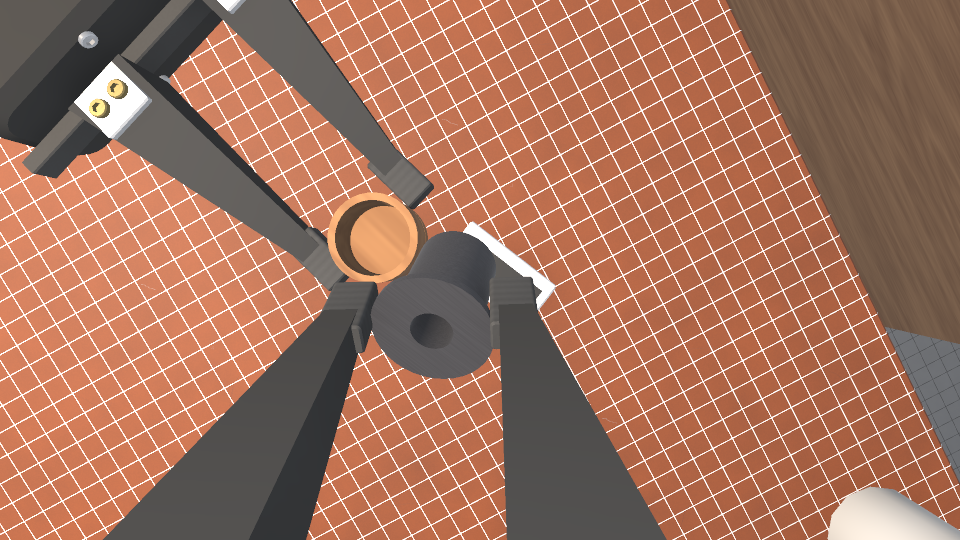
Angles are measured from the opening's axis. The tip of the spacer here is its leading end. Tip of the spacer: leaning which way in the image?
Right
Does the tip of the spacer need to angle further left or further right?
Further left
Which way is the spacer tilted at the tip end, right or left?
Right
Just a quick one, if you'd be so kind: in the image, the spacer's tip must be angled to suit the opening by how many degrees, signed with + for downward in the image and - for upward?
+31°
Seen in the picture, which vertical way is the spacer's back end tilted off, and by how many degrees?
Down, 31°
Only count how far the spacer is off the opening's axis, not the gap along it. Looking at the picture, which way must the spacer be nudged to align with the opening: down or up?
Up
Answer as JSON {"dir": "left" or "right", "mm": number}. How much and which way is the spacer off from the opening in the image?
{"dir": "right", "mm": 24.5}
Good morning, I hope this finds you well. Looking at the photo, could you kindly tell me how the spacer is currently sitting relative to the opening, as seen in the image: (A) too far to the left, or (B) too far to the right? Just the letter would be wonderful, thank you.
B
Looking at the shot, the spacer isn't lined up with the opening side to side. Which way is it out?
Right
